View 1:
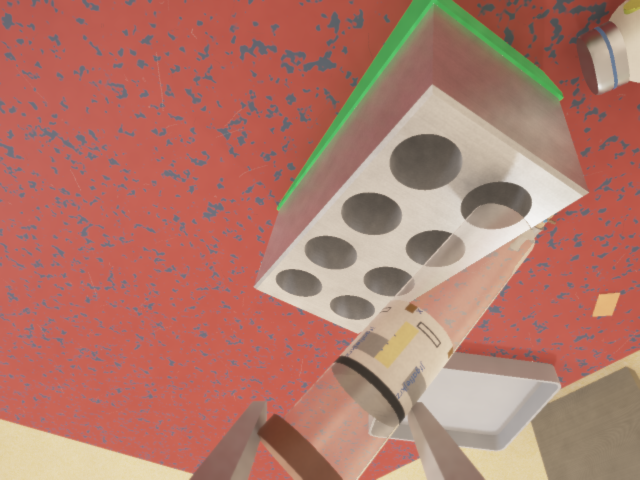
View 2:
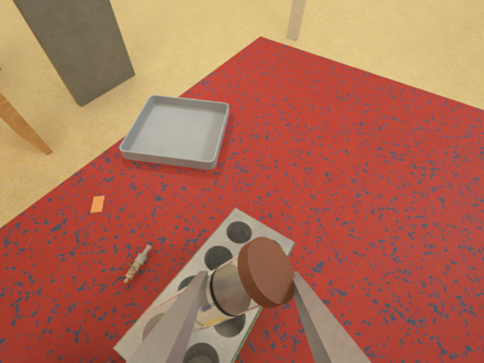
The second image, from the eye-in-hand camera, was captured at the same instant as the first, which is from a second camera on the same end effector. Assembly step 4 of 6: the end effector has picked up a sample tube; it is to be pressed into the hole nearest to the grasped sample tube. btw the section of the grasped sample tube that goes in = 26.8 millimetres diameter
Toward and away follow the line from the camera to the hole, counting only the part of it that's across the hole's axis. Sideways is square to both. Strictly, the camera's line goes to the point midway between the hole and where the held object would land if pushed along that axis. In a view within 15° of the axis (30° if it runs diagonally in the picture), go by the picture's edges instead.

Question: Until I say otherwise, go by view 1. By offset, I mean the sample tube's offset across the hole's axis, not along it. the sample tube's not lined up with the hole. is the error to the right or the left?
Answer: to the right
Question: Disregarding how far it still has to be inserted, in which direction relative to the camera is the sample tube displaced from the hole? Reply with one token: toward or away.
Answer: away
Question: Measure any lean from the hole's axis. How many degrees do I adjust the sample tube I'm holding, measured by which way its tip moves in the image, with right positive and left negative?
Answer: -31°
